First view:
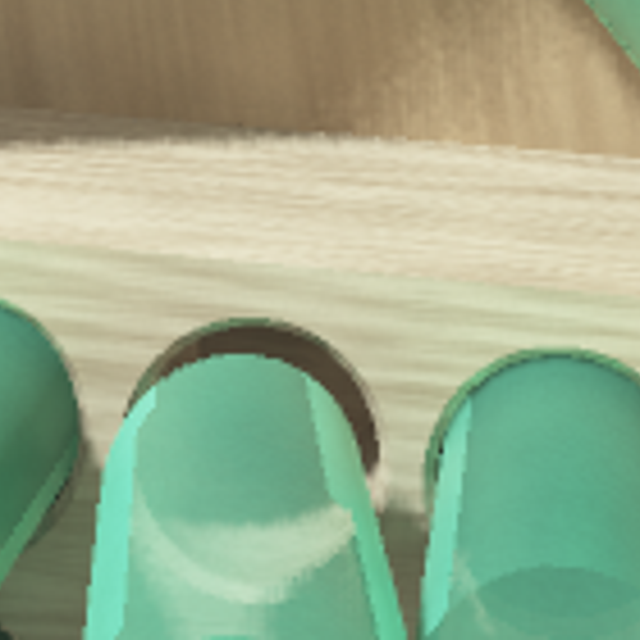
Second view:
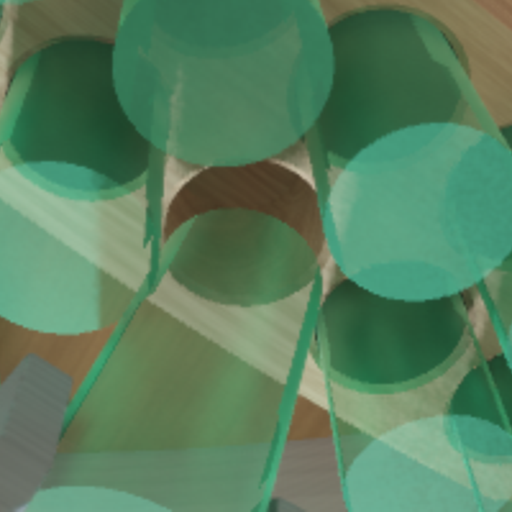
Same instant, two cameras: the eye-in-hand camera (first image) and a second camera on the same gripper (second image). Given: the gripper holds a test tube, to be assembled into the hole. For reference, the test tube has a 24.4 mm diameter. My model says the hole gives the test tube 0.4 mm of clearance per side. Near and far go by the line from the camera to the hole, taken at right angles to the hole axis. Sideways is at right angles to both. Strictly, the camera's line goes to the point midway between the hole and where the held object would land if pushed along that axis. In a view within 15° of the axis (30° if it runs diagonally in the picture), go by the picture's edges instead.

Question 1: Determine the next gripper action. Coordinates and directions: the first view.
Swing the test tube's rear end 11° left and 7° away from the camera, pivoting on its tip. Shift the test tube 1 mm right and 2 mm away from the camera. Then slide it straight in.
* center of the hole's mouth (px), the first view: (253, 459)
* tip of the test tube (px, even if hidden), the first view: (232, 486)
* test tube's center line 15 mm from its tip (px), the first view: (237, 562)
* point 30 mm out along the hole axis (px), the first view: (186, 628)
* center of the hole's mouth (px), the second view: (246, 234)
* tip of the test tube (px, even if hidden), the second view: (240, 279)
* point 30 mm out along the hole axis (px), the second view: (254, 345)
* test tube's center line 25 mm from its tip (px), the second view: (205, 363)
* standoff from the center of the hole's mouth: 10 mm
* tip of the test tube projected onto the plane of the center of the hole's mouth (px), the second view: (237, 244)
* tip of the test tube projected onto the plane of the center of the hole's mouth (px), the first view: (252, 436)
